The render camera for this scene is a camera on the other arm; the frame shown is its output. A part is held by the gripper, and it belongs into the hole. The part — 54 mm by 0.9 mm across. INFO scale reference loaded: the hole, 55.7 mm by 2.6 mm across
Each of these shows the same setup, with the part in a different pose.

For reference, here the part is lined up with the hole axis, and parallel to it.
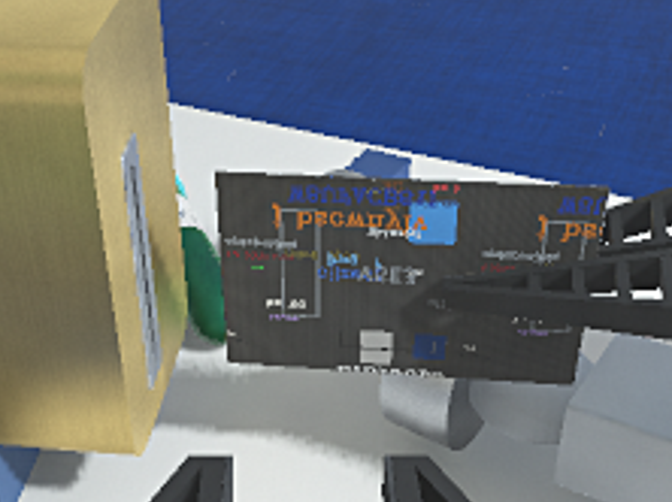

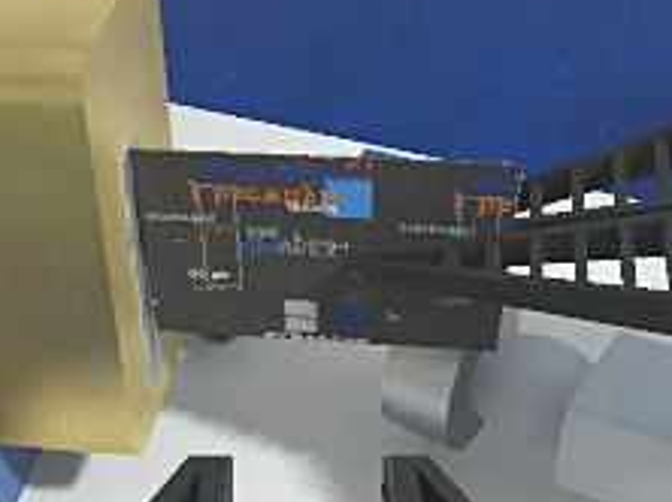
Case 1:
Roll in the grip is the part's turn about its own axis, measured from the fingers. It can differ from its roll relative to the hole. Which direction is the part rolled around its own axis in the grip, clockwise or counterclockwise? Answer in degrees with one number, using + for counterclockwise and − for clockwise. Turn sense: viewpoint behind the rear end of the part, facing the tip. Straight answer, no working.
0

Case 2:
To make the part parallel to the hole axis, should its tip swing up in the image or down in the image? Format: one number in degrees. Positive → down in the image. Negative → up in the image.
0
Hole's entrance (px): (144,268)
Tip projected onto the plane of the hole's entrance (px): (143,245)
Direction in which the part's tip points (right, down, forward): [-0.98, -0.08, 0.16]
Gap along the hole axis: 0 mm

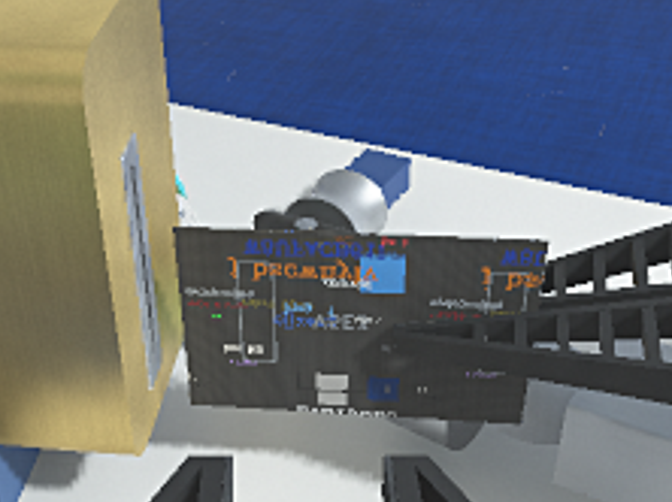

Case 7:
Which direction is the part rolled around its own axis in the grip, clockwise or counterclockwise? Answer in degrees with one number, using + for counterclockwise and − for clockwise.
0

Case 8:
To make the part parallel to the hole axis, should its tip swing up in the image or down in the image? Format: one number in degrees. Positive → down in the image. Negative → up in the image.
-1
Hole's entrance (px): (144,268)
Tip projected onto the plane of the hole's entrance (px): (150,318)
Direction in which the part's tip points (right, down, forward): [-0.99, -0.06, 0.15]
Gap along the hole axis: 8 mm
